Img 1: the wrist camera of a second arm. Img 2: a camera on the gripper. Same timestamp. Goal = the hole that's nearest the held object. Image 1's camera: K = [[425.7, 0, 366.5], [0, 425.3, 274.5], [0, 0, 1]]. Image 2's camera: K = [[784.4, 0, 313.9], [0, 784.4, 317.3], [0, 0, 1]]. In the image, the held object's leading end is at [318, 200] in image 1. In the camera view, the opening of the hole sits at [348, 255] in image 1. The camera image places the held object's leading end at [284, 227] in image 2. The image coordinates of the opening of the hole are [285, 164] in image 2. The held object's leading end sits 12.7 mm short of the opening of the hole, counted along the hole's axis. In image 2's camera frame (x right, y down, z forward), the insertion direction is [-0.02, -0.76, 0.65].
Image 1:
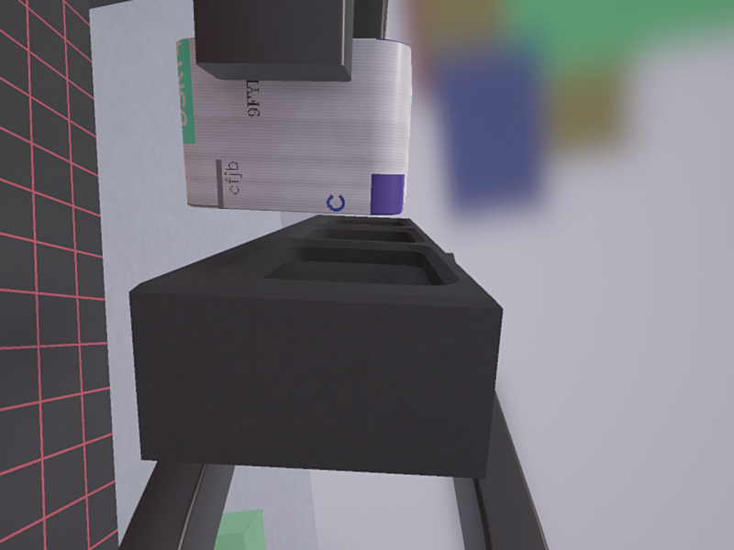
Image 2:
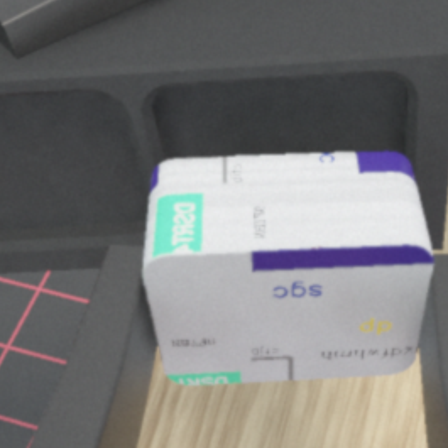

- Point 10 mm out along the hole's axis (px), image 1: [349, 213]
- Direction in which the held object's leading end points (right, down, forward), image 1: [-0.03, 0.97, 0.25]
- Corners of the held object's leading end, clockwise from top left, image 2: [148, 158], [414, 149], [396, 284], [172, 293]
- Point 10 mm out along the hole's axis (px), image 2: [285, 193]
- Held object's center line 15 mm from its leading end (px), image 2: [287, 276]
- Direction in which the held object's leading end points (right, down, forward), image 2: [-0.07, -0.76, 0.65]
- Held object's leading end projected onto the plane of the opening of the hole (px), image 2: [284, 189]
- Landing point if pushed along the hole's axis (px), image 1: [317, 254]
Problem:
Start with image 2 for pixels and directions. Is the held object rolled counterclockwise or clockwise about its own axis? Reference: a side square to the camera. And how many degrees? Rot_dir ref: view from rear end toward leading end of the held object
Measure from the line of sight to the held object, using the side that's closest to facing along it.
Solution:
2° clockwise
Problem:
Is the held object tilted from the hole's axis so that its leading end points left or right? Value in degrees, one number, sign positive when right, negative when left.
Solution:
-3
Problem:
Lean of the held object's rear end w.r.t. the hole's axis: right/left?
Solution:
Right
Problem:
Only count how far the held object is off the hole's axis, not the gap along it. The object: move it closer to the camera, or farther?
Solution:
Closer
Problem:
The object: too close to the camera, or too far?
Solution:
Too far
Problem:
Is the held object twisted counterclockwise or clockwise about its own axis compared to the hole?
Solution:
Clockwise
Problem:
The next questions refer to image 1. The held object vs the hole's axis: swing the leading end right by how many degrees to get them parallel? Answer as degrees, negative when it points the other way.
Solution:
-1
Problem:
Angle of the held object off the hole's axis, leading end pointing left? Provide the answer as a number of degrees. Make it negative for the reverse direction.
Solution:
-1
